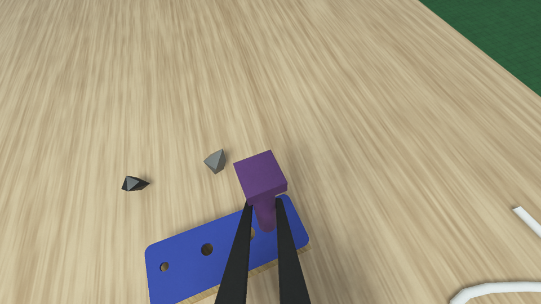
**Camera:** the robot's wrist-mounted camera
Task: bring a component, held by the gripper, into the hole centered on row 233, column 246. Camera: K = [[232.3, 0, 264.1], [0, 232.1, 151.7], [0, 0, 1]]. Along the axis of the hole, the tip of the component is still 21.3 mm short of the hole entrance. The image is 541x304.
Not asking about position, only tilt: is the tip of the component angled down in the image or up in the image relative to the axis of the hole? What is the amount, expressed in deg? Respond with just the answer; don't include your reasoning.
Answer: Down, 0.9°
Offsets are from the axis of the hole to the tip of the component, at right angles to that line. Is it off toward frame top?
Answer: Yes
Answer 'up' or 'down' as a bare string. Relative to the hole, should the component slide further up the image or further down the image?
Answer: down
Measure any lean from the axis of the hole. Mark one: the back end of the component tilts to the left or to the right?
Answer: left
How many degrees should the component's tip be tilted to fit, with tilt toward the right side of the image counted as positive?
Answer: -3.6°
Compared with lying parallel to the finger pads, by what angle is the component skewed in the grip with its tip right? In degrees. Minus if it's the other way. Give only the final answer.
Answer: +3.6
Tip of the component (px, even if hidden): (267, 223)
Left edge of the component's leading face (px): (260, 223)
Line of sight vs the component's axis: 16.5°
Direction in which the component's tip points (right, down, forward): [0.06, 0.55, 0.83]
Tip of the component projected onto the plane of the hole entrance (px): (267, 231)
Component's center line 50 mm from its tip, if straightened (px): (269, 198)
